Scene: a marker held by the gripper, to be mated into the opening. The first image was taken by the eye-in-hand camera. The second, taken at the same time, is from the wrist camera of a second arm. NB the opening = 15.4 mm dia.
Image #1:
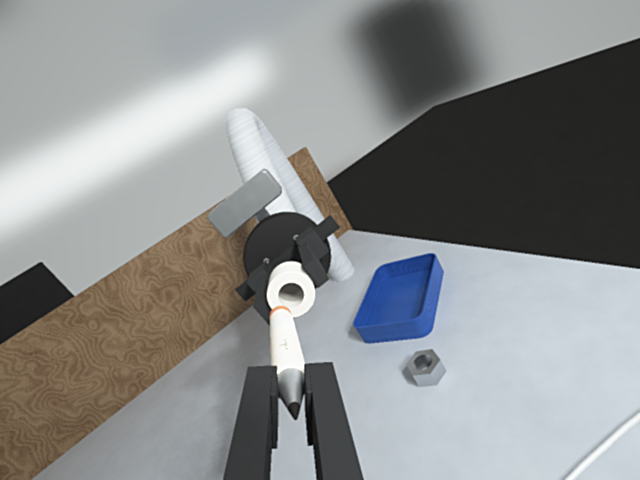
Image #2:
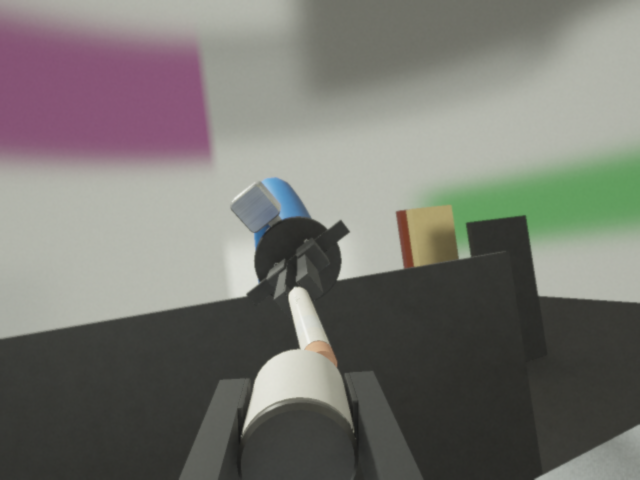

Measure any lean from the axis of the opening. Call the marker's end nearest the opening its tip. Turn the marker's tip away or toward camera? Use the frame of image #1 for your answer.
toward

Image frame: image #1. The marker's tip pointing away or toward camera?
away

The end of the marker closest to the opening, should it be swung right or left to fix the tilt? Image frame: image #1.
It should be swung right.

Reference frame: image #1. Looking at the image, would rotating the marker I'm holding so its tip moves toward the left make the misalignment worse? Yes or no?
Yes

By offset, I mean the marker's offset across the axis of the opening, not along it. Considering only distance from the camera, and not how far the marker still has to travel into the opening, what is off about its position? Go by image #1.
It is too far from the camera

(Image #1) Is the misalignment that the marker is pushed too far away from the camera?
Yes

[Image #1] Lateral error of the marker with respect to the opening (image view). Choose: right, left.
Left
